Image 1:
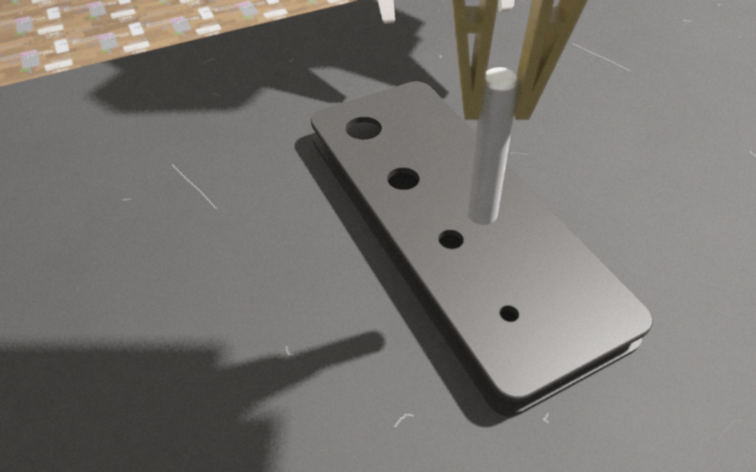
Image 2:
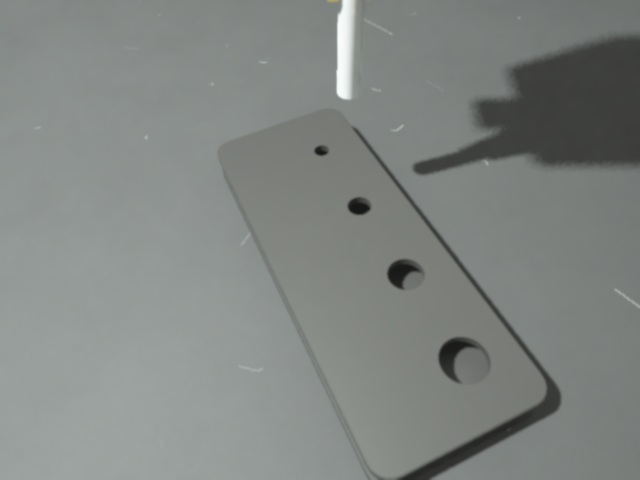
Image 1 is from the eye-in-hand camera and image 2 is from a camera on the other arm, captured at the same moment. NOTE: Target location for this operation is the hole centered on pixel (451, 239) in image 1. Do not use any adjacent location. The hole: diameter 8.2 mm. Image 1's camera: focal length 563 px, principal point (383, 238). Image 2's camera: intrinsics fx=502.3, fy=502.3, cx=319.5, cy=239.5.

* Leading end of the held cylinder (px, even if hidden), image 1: (482, 215)
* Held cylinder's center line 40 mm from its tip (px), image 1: (500, 77)
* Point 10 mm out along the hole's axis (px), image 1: (454, 217)
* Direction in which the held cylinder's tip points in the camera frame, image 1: [0.04, 0.65, 0.76]
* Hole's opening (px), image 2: (359, 206)
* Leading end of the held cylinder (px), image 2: (349, 93)
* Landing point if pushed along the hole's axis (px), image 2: (350, 166)
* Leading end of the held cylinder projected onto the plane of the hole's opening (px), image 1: (467, 289)
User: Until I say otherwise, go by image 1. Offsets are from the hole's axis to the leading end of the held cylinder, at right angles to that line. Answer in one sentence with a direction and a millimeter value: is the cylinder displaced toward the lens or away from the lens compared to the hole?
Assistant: It is displaced 18 mm toward the lens.
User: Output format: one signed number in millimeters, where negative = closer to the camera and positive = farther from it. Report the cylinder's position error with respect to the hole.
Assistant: -18
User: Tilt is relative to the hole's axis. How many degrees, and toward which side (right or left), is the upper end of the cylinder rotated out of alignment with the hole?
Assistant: 2.4° to the left
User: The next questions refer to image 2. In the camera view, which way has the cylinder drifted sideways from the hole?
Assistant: To the left
